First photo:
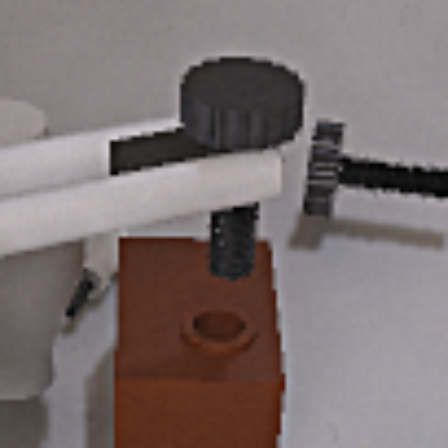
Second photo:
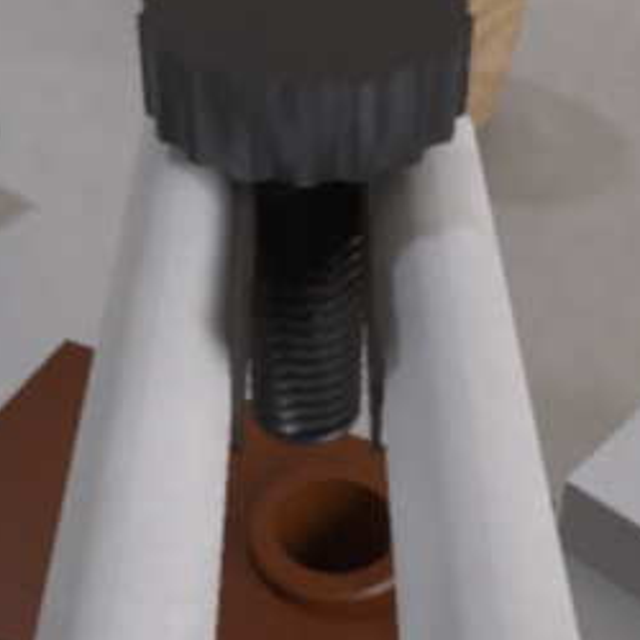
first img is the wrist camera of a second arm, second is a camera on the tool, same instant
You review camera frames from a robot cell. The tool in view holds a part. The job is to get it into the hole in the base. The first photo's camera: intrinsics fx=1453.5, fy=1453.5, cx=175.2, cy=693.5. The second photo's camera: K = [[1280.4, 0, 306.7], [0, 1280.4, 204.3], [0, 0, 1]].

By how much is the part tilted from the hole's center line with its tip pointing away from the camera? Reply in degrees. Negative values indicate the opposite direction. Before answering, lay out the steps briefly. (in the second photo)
If it were straight, the part would be seen about 46° from end-on
It's seen about 46° from end-on
Its rear end leans 46 - 46 = 0°
Final answer: 0

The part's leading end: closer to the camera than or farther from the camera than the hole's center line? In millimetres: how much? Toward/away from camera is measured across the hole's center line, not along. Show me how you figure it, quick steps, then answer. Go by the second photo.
The second photo: tip at [305, 409], hole at [335, 524]
The first photo: tip at [230, 268], hole at [218, 324]
Let g be the gap along the axis, d the offset away from the second photo's camera, and s the offset to the right in the second photo
s ≈ -2.7 mm
In the second photo it looks 9.9 mm out along the axis: 0.66 g + 0.75 d + 0.01 s = 9.9
In the first photo it looks 1.7 mm across the axis (right is positive): 0.88 d + 0.47 s = 1.7
Solving: g = 11.2 mm, d = 3.4 mm
Final answer: farther, 3.4 mm

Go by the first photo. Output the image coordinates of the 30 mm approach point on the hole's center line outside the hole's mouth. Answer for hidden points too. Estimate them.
[227, 195]

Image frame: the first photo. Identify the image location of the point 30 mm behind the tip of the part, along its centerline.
[239, 131]

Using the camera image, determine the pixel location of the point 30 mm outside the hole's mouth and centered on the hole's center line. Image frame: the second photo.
[340, 265]

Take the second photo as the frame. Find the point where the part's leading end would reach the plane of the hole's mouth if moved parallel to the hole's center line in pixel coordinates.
[306, 496]

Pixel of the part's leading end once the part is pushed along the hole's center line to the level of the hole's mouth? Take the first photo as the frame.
[227, 314]

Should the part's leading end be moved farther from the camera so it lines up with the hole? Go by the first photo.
no

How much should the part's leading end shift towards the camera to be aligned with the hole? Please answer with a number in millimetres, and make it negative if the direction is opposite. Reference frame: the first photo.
4.0
